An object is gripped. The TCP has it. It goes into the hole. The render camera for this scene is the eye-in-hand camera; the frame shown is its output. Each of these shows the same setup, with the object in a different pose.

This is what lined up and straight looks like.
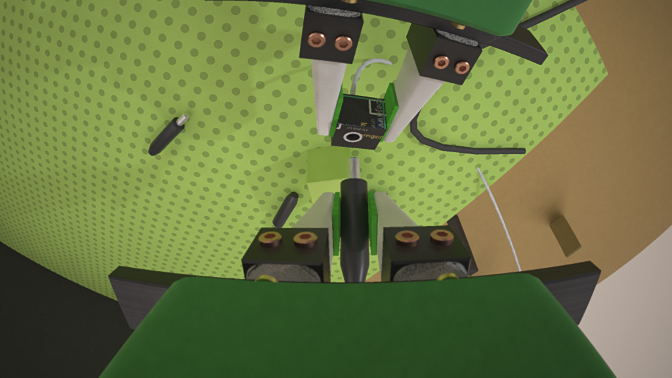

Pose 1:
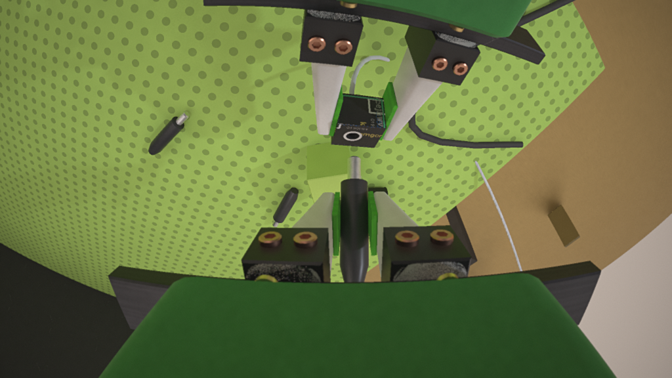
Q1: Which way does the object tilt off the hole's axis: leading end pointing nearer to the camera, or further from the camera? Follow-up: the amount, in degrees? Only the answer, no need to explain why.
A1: nearer, 1°

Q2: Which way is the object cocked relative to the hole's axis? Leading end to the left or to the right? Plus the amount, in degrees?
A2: right, 2°

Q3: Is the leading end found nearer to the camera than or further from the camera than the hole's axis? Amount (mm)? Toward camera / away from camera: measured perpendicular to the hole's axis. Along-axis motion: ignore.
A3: nearer, 3.0 mm

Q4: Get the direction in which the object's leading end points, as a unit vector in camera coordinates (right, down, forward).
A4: [0.02, -0.95, 0.32]

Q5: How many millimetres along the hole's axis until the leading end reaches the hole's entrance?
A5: 12.0 mm

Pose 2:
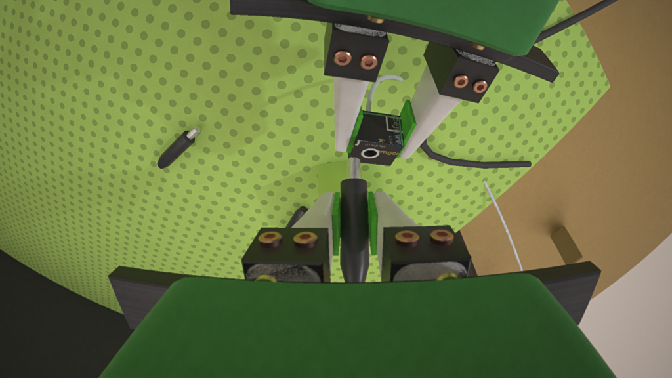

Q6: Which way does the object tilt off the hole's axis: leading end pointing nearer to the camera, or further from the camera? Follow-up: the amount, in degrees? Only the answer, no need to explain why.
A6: nearer, 2°

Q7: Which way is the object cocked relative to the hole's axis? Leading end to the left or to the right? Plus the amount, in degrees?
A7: 0°

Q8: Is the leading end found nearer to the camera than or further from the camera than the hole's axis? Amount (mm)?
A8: nearer, 5.0 mm

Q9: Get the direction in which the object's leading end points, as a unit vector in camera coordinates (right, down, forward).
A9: [0.01, -0.93, 0.37]

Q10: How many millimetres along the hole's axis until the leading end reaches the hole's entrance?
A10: 5.3 mm

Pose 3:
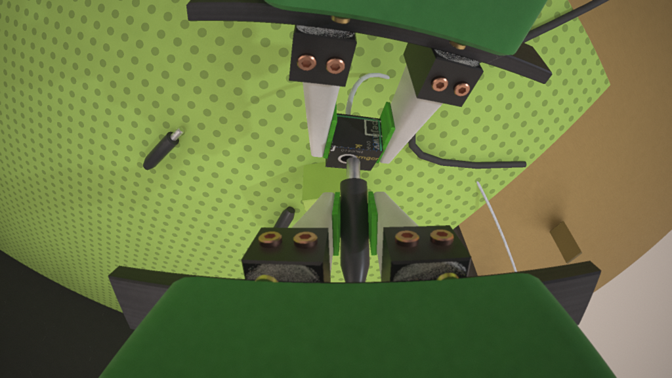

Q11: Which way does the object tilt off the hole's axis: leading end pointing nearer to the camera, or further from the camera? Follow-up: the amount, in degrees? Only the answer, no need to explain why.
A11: nearer, 1°

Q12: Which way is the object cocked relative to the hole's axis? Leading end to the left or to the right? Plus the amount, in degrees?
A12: 0°

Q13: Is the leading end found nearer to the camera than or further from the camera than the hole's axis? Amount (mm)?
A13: 0.0 mm

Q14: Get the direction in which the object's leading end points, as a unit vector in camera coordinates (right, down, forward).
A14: [0.00, -0.93, 0.38]

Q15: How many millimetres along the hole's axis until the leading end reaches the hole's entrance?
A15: 0.2 mm

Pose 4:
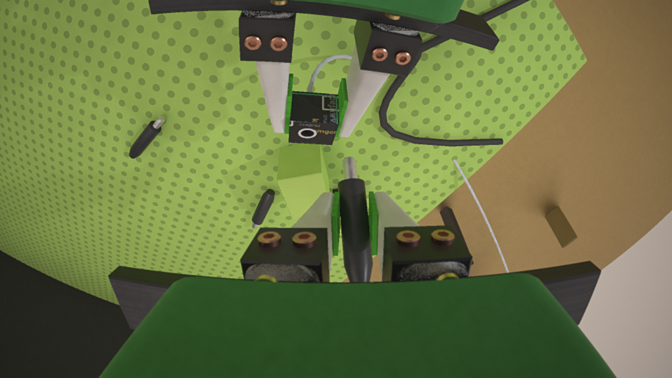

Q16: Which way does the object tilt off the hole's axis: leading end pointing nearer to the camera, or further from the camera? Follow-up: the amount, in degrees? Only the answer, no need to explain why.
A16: nearer, 1°

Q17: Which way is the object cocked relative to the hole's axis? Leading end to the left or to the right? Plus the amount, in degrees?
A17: left, 3°

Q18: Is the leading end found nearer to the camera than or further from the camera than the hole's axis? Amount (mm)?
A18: nearer, 2.5 mm

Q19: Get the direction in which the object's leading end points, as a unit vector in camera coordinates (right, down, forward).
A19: [-0.07, -0.94, 0.34]

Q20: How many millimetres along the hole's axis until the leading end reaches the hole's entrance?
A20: 13.9 mm

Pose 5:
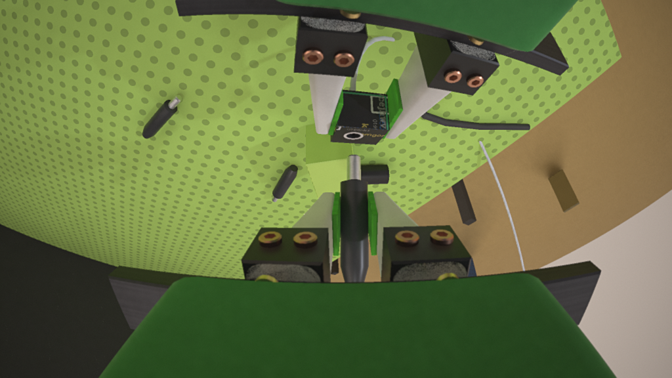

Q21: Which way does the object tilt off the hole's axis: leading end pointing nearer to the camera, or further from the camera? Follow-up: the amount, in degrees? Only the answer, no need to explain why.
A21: 0°

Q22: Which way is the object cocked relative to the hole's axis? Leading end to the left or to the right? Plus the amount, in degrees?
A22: 0°

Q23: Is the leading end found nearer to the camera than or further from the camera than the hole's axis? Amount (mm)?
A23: nearer, 0.1 mm

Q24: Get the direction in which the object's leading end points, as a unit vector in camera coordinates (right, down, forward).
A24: [0.00, -0.98, 0.19]

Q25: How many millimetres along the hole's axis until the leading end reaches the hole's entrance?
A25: 8.6 mm

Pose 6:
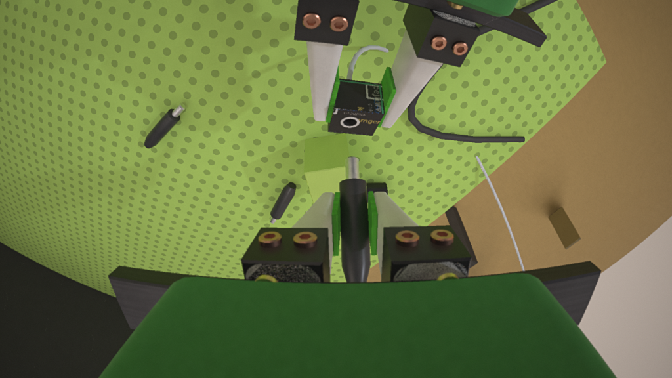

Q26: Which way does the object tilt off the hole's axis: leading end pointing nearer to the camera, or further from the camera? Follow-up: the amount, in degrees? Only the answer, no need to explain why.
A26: nearer, 1°

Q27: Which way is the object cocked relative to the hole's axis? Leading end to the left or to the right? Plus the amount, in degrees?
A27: left, 1°

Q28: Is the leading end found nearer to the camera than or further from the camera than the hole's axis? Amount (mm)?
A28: further, 3.8 mm

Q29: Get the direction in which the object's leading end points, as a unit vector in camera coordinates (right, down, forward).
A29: [-0.02, -0.94, 0.33]

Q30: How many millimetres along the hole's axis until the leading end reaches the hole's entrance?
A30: 15.0 mm
